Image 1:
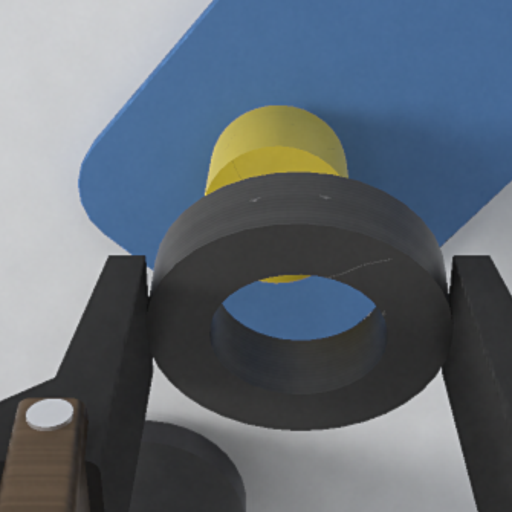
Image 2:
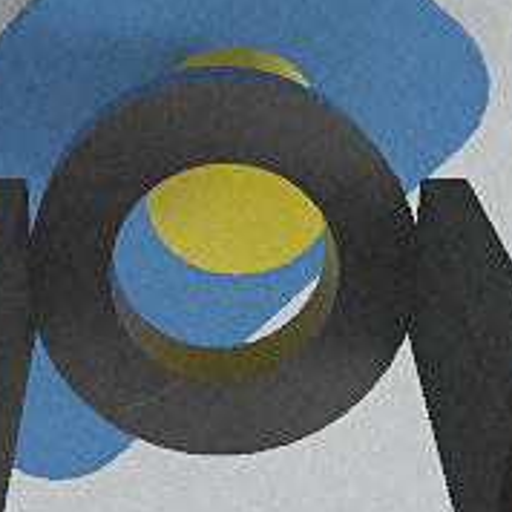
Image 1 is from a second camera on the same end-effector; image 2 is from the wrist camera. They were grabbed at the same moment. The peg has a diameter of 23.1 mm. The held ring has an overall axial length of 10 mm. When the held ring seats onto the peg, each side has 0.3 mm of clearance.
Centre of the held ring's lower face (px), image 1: (299, 283)
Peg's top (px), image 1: (277, 216)
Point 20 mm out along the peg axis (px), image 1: (276, 278)
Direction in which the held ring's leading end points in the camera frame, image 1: [0.03, -0.69, 0.73]
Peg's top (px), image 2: (240, 196)
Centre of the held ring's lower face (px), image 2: (219, 246)
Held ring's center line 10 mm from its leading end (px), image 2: (224, 274)
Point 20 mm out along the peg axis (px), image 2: (249, 290)
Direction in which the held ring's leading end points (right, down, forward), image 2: [-0.03, -0.23, 0.97]
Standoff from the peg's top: 15.8 mm
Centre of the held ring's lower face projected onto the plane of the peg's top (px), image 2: (214, 175)
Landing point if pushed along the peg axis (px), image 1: (298, 235)
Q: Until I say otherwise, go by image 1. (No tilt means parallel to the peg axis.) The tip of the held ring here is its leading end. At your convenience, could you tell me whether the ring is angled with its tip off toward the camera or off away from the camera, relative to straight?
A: Toward
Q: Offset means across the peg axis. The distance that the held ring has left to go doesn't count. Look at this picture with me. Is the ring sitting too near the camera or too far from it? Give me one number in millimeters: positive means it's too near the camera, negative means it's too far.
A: -3.1 mm
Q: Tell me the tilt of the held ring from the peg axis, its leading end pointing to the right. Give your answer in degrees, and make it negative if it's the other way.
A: 1
